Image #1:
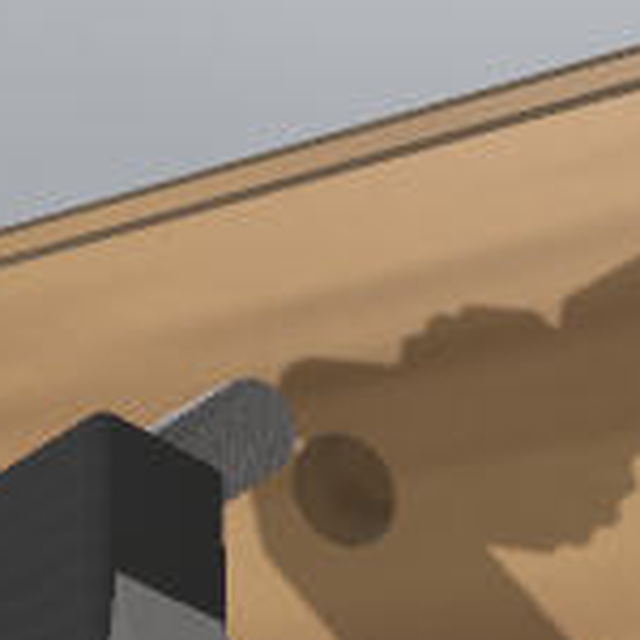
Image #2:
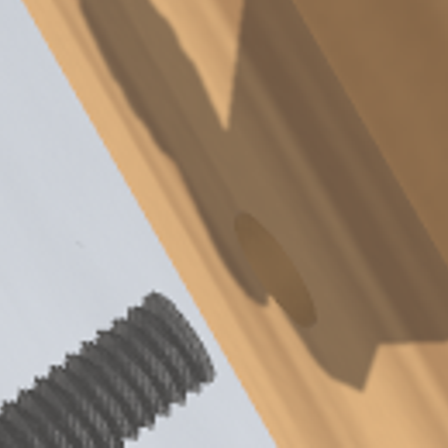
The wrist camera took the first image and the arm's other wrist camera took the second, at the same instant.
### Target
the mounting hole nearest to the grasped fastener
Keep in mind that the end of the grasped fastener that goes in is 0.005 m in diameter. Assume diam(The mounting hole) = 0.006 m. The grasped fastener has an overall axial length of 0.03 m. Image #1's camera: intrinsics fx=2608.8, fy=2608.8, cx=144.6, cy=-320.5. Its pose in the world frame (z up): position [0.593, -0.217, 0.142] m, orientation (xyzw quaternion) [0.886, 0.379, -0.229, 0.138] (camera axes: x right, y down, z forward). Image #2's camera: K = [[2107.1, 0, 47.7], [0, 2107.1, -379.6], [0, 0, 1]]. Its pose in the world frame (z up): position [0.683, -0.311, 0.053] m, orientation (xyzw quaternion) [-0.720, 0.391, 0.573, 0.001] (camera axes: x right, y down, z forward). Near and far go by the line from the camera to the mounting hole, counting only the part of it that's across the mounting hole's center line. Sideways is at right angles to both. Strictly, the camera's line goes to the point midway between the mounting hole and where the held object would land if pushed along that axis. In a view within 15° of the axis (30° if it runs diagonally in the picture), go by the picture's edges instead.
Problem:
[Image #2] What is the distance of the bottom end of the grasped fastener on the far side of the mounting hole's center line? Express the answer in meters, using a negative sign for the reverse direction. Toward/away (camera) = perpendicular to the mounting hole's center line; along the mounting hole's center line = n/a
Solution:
0.0051
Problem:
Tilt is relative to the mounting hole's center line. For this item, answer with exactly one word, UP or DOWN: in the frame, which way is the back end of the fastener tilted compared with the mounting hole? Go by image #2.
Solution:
DOWN
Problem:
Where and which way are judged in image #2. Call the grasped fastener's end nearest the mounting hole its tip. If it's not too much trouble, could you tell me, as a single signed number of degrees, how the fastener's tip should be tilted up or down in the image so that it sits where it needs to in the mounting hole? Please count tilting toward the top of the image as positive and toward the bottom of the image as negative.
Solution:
-1.8°
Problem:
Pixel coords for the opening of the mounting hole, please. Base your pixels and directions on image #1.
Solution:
(343, 489)
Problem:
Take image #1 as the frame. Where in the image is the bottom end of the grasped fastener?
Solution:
(255, 423)
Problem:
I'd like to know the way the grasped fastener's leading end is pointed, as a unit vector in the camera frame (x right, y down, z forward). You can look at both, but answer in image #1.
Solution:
[0.54, -0.07, 0.84]
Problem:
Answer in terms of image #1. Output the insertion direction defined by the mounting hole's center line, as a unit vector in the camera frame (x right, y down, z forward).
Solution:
[0.51, -0.07, 0.86]
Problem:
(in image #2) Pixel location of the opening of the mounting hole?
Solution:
(274, 269)
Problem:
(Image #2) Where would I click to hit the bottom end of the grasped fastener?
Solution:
(184, 335)
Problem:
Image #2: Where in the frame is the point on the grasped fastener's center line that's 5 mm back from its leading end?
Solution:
(97, 400)
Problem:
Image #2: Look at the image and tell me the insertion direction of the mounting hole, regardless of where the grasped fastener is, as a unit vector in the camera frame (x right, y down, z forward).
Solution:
[0.83, -0.45, 0.34]
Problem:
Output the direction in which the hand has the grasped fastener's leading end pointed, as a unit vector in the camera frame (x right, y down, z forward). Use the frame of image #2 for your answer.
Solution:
[0.81, -0.48, 0.34]
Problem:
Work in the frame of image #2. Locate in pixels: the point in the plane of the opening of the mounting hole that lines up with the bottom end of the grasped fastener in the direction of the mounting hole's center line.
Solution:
(250, 288)
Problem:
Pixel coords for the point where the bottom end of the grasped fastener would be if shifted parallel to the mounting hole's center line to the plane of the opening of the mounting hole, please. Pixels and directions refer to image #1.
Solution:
(291, 399)
